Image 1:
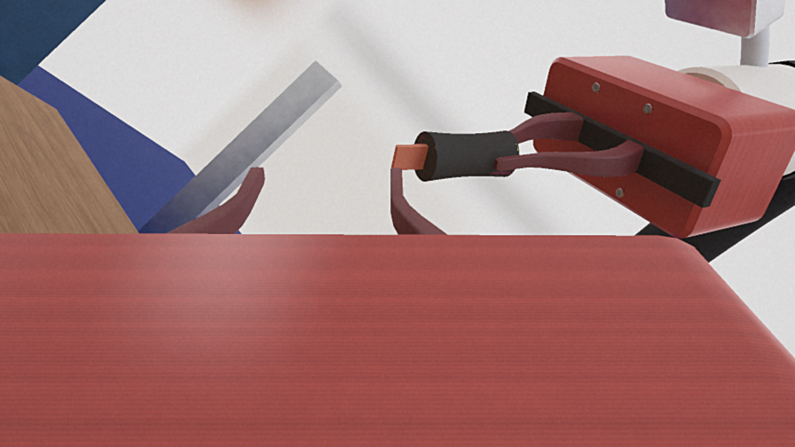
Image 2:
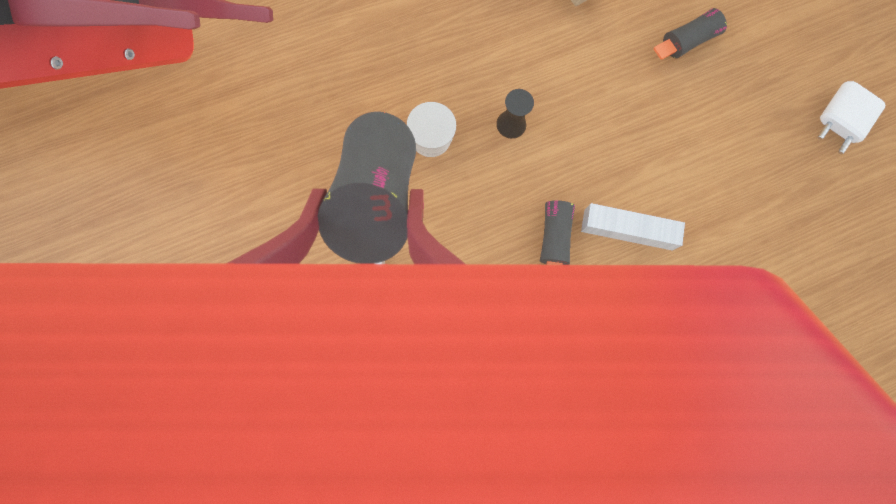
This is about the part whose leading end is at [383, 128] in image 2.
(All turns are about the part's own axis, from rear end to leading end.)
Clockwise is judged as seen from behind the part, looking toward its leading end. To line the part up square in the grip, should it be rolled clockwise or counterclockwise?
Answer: Clockwise
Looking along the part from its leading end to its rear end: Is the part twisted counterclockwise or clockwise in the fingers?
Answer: Clockwise
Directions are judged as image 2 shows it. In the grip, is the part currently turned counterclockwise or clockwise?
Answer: Counterclockwise
